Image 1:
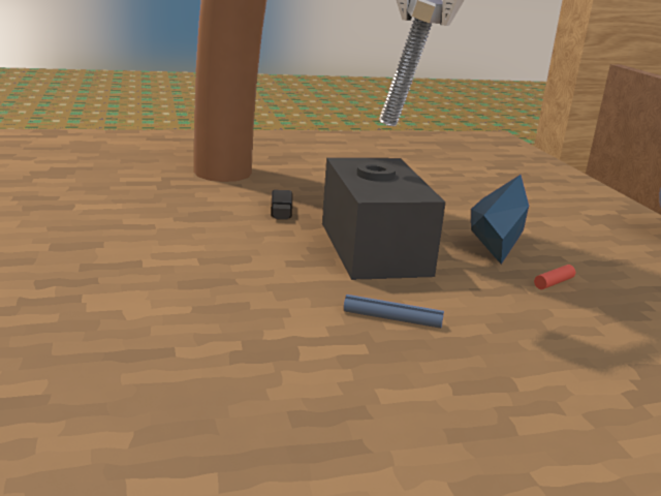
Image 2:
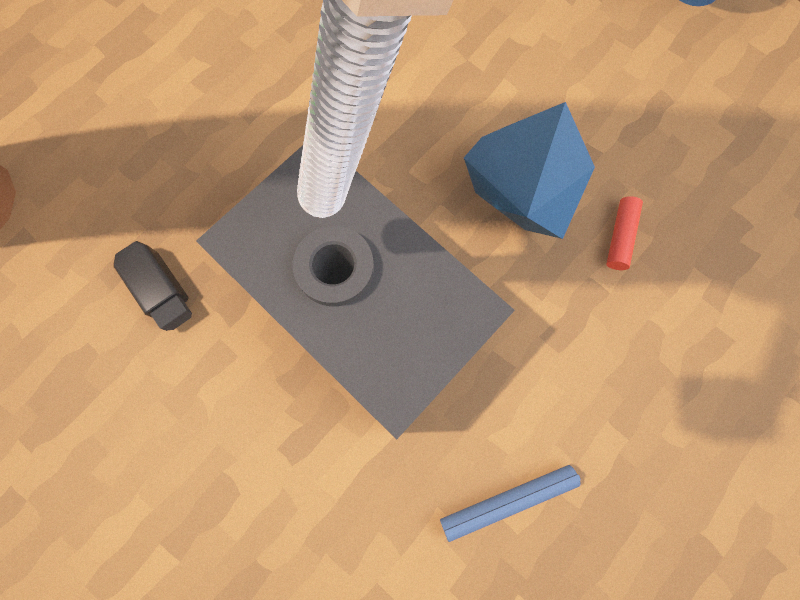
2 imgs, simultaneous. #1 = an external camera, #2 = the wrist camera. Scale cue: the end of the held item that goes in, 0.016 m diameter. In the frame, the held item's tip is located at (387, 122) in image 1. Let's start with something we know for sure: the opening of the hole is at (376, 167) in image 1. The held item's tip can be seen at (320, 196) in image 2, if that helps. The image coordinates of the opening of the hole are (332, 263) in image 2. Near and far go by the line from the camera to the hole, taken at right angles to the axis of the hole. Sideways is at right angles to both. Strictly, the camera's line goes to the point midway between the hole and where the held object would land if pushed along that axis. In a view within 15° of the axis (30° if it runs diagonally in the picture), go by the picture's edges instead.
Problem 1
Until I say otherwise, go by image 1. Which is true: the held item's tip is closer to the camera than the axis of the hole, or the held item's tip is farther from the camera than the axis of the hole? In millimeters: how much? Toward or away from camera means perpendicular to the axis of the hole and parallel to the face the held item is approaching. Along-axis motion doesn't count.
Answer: farther, 9.5 mm

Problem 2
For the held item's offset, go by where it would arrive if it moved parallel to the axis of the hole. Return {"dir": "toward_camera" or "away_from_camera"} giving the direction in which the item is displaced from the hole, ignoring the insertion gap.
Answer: {"dir": "away_from_camera"}

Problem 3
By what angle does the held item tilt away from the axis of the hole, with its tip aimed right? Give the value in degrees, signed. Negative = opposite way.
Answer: -13

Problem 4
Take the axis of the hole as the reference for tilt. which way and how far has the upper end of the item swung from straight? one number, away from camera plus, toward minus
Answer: -8°

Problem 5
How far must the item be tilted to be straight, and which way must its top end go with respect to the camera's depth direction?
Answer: 8 degrees, top end away from the camera
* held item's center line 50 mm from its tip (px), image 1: (407, 65)
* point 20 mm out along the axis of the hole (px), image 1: (378, 144)
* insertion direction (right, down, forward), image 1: [-0.07, 0.91, 0.40]
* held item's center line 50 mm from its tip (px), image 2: (343, 104)
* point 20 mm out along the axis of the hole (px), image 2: (325, 246)
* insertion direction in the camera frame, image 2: [0.00, 0.23, 0.97]
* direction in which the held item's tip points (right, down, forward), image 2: [-0.25, 0.22, 0.94]
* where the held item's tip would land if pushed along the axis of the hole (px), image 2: (334, 237)
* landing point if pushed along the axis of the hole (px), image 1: (383, 165)

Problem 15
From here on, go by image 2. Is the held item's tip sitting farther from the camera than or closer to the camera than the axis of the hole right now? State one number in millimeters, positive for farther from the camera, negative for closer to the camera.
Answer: 10.2

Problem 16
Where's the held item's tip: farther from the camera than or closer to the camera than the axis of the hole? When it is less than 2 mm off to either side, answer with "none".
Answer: farther

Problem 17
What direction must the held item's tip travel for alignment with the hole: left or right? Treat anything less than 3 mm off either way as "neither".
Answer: left

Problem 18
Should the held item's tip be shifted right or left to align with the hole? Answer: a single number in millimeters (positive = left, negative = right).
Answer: 4.2
